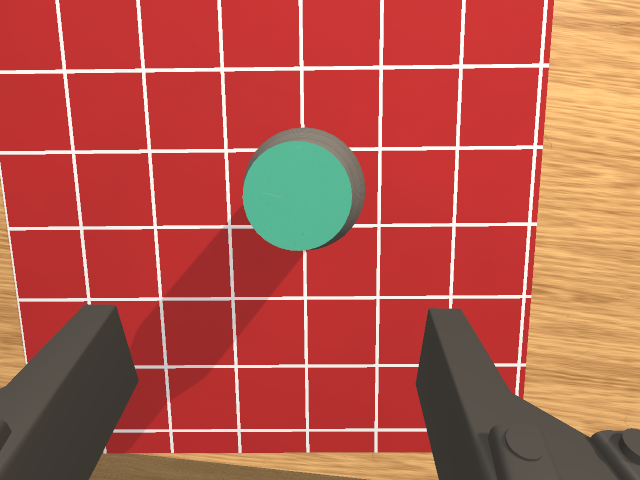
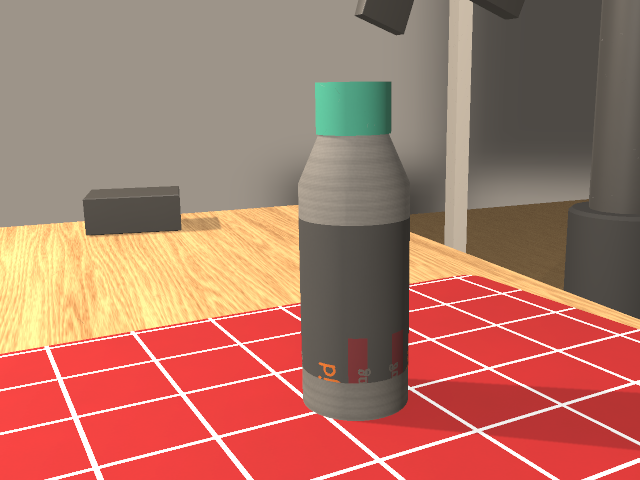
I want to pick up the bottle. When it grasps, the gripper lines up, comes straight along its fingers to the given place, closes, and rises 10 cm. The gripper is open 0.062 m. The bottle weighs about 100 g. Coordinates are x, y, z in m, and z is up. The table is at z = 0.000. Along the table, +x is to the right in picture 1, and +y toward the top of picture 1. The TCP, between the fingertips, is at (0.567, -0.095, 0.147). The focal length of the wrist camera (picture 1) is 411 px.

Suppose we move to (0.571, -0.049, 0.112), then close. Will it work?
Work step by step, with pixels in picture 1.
Open fingertips: (188, 136) and (410, 138)
Their height above the table: 0.112 m
Way in: clear.
The fingers overlap it by 0.017 m from their tips.
Width at the pads: 0.027 m
Once gripped, the pads press on it head-on.
Weight: about 100 g
Center of mass: (307, 187)
The pads can hold that.
Answer: Yes

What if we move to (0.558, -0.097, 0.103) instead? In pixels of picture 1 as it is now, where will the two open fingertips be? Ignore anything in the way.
(164, 293) and (358, 295)

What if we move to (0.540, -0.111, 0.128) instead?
(66, 371) and (299, 374)

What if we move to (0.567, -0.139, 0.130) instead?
(170, 470) and (399, 473)
